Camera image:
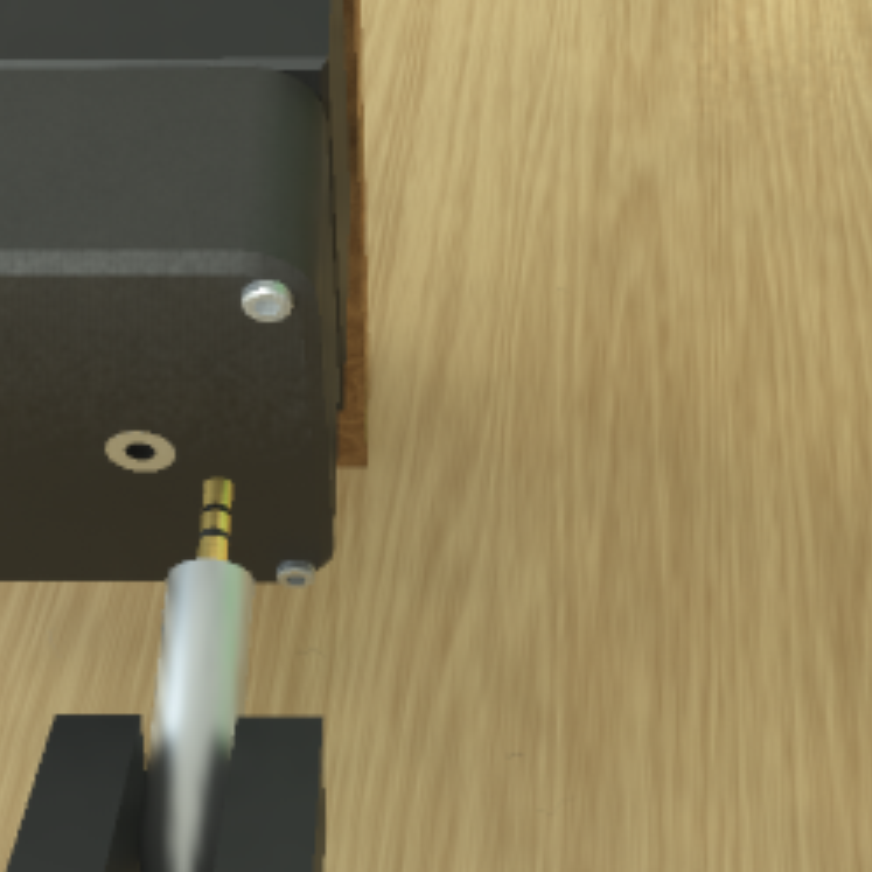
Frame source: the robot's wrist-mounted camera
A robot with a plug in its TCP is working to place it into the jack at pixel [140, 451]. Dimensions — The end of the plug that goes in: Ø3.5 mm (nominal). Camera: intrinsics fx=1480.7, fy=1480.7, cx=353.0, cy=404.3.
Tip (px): (219, 482)
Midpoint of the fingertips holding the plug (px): (194, 768)
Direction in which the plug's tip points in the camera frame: [0.02, -0.80, 0.60]
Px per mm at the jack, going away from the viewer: 4.4
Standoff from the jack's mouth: 6.3 mm
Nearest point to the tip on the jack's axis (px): (135, 492)
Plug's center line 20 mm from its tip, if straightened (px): (206, 626)
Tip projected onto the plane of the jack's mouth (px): (222, 440)

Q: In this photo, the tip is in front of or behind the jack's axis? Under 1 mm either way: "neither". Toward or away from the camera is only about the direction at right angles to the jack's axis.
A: In front

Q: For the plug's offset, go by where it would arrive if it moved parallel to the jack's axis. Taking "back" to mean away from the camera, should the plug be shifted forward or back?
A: back

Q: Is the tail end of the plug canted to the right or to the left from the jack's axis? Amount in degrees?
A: 0 degrees
